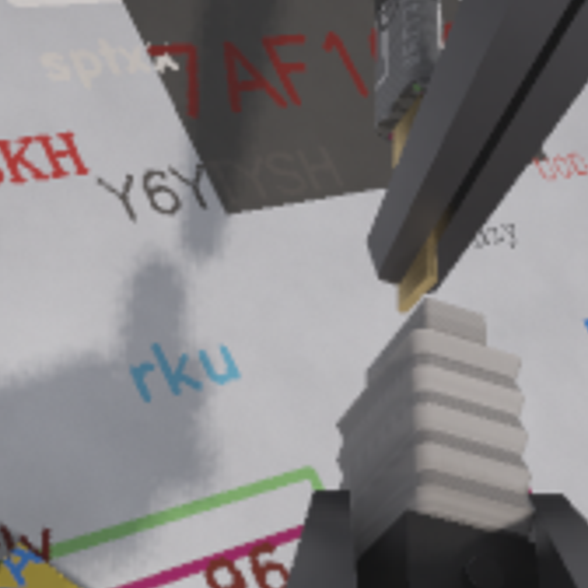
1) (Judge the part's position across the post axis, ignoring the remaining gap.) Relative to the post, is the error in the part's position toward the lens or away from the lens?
Toward the lens
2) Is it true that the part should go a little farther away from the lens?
Yes
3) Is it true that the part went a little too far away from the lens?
No
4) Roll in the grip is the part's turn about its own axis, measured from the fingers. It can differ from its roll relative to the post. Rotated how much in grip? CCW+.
-24°
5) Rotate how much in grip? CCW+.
+24°
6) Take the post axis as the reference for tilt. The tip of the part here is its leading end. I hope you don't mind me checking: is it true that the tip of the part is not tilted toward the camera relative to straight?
Yes
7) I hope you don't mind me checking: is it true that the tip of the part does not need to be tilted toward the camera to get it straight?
No
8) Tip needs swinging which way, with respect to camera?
Toward the camera.
